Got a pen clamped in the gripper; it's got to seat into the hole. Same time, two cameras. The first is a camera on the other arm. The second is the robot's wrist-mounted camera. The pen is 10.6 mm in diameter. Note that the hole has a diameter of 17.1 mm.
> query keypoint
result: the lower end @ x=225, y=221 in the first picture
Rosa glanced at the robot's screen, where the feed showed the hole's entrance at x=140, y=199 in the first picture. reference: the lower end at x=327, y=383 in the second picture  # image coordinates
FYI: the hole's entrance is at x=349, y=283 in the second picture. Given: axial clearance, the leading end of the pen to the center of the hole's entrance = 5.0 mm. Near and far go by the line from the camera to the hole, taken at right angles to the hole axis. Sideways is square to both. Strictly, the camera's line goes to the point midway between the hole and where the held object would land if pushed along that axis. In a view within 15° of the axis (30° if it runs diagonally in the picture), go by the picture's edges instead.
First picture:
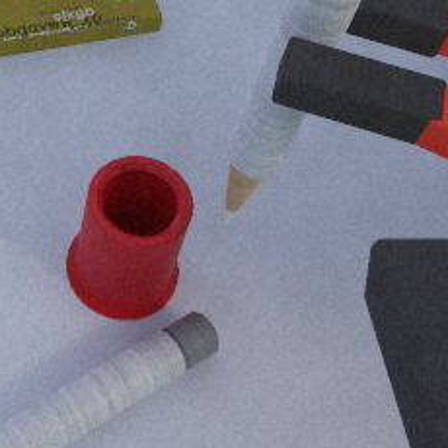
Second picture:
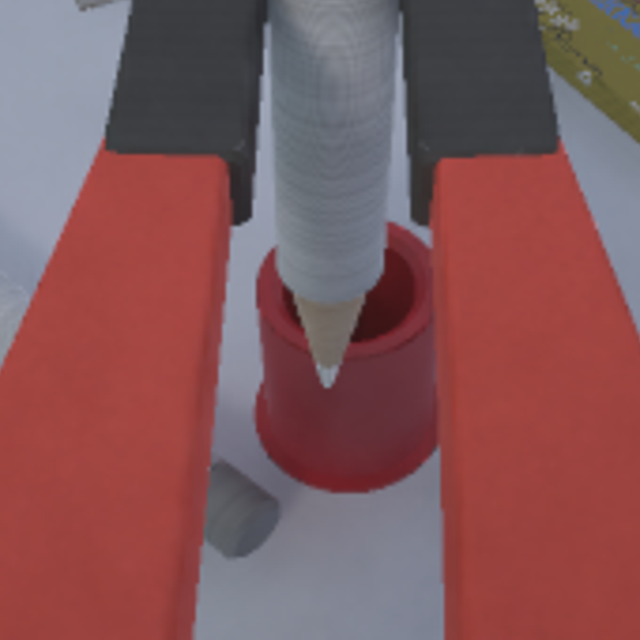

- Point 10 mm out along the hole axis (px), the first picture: x=147, y=175
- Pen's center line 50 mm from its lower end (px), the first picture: x=290, y=74
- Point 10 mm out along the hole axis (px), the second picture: x=348, y=234
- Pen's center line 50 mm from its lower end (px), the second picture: x=332, y=81
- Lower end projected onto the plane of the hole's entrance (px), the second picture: x=328, y=405
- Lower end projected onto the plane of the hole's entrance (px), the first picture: x=220, y=232

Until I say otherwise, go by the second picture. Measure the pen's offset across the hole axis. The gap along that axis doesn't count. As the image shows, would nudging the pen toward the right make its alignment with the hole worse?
No

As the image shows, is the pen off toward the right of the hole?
No

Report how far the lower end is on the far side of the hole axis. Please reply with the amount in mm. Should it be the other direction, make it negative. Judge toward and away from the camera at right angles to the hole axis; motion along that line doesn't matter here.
-18.5

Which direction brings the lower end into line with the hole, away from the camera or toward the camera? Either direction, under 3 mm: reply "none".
Away

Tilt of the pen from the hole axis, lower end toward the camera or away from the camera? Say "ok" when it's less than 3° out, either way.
ok

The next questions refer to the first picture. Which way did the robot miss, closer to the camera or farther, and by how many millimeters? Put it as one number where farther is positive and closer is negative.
-1.3 mm

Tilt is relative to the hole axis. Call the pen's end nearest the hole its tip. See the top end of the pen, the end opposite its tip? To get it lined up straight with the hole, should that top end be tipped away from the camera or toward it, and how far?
Toward the camera, 2 degrees.

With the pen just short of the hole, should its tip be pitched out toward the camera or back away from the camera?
Back away from the camera
